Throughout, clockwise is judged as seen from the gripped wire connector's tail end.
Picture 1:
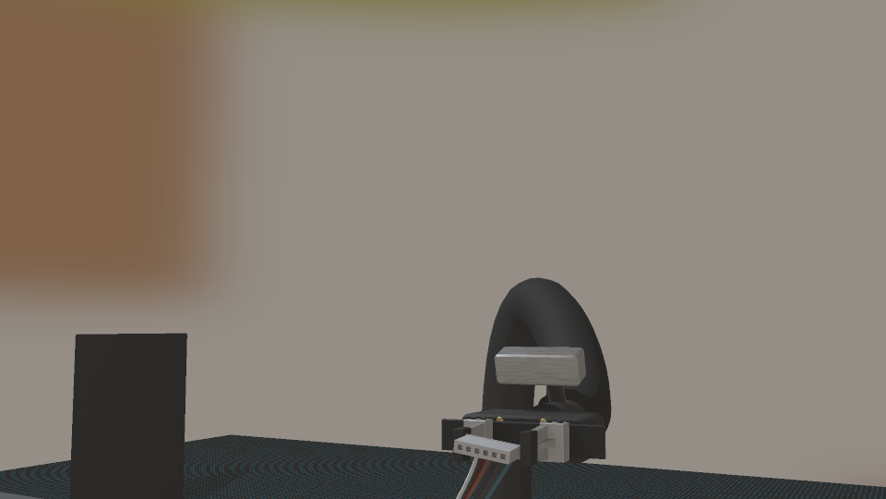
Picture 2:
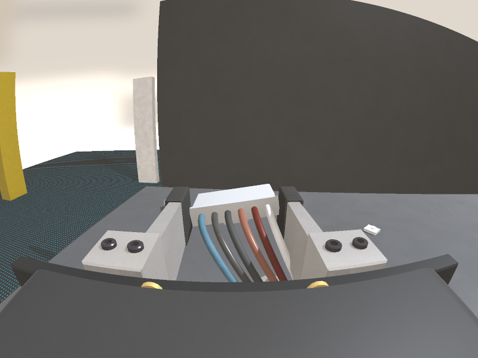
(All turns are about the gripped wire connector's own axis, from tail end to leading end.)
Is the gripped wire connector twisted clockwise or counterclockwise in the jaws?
counterclockwise
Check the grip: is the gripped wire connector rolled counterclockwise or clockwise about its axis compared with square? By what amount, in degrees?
8.5° counterclockwise
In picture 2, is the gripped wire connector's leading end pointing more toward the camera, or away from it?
away
